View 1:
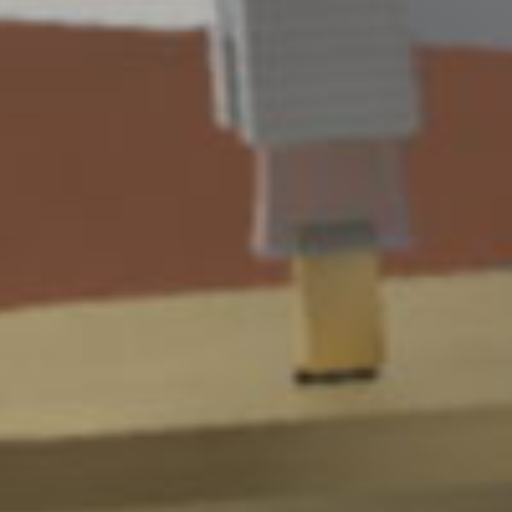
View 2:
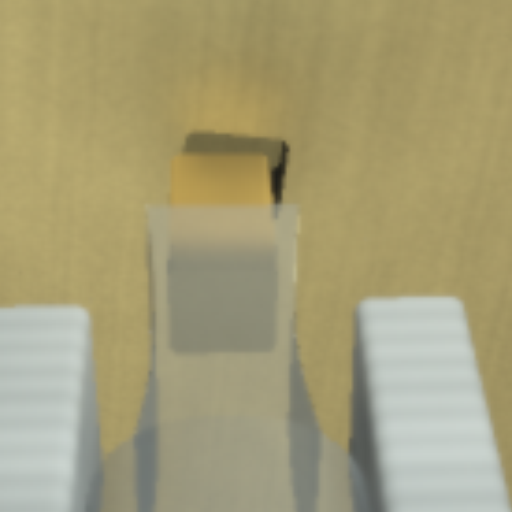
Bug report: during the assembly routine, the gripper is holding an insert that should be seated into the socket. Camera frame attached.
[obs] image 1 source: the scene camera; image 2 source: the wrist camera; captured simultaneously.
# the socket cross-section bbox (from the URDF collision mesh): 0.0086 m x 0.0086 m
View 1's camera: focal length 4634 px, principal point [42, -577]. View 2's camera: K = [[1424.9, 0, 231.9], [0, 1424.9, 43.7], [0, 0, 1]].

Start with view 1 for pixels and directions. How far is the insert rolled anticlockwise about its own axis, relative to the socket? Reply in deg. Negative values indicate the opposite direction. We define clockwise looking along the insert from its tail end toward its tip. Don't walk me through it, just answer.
5

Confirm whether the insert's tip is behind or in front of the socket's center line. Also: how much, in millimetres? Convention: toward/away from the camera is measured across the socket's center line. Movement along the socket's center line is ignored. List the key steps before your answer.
View 1: tip at [342, 365], socket at [335, 374]
View 2: tip at [219, 191], socket at [232, 177]
Let g be the gap along the axis, d the offset away from view 1's camera, and s the offset to the right in view 1
s ≈ 0.8 mm
In view 1 it looks 0.9 mm out along the axis: 0.98 g + 0.19 d = 0.9
In view 2 it looks -1.0 mm across the axis (right is positive): 1.0 d - 0.06 s = -1.0
Solving: g = 1.1 mm, d = -1.0 mm
Answer: 1.0 mm in front

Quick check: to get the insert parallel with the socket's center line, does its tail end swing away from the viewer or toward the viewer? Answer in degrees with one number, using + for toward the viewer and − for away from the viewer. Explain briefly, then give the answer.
If it were straight, the insert would be seen about 79° from end-on
It's seen about 82° from end-on
Its tail end leans 82 - 79 = 3° away from the viewer, so its tip points toward the viewer
Answer: 3
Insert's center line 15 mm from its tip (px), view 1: [330, 217]
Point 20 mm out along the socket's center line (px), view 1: [319, 179]
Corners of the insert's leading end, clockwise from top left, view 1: [301, 363], [375, 357], [384, 367], [309, 373]
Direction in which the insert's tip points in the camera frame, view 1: [0.08, 0.99, -0.07]
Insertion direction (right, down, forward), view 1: [0.08, 1.00, -0.01]
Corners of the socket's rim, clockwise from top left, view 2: [186, 129], [290, 140], [277, 223], [177, 212]
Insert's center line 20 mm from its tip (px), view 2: [223, 359]
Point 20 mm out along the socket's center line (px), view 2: [223, 340]
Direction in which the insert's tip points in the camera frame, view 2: [-0.02, -0.52, 0.86]
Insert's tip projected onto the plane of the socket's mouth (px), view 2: [220, 183]
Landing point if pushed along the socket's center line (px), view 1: [343, 376]
